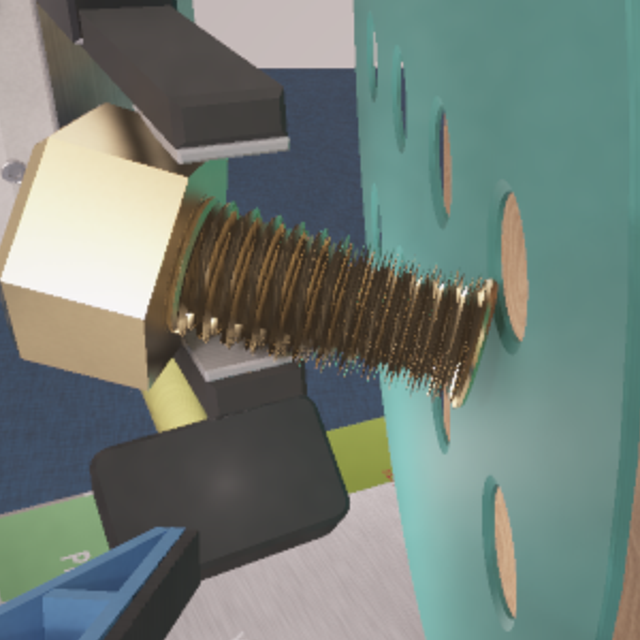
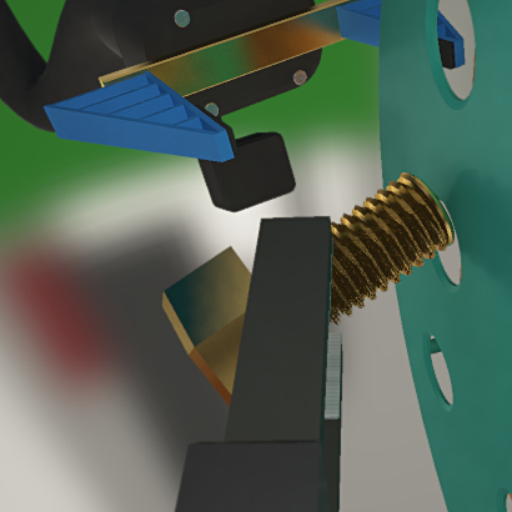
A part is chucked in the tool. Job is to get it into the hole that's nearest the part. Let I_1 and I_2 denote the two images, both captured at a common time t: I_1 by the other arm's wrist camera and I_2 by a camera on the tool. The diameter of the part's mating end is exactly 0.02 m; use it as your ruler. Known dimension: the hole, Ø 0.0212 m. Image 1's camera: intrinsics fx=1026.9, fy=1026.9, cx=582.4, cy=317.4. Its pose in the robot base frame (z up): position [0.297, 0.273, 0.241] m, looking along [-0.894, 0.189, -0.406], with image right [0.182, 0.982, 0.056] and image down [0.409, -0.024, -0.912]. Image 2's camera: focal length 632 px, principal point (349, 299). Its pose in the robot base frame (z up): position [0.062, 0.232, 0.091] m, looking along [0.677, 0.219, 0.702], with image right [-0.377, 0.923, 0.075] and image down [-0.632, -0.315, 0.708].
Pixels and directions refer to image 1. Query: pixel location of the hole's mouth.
(505, 267)
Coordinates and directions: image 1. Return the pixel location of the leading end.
(479, 344)
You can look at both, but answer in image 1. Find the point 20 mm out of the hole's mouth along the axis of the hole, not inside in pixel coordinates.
(359, 276)
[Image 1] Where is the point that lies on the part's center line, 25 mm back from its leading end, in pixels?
(306, 296)
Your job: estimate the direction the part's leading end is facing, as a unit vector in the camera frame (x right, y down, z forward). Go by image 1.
[0.95, 0.27, 0.17]
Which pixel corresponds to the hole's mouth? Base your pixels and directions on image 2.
(441, 243)
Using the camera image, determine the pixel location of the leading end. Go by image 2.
(429, 207)
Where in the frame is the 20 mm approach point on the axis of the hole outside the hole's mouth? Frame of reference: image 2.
(361, 263)
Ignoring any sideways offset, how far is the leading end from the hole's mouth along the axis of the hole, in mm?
3.4 mm
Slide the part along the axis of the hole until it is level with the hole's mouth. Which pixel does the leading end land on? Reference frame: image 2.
(443, 204)
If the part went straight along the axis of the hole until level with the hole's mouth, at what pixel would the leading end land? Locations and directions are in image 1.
(502, 342)
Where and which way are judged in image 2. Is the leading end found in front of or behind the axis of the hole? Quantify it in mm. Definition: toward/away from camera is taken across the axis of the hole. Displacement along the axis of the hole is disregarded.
8.0 mm in front
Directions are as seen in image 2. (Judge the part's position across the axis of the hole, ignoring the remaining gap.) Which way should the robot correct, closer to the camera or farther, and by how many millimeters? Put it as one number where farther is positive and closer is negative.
+8.0 mm
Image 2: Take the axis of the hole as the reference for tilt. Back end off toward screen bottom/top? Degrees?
Toward screen bottom, 21°
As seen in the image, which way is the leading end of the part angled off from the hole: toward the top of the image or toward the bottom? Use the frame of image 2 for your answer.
top
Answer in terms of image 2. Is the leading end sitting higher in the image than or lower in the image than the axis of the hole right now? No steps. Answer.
Higher
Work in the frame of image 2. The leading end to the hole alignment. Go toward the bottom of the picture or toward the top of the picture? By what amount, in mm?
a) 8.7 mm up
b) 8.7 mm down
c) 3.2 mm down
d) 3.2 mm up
b
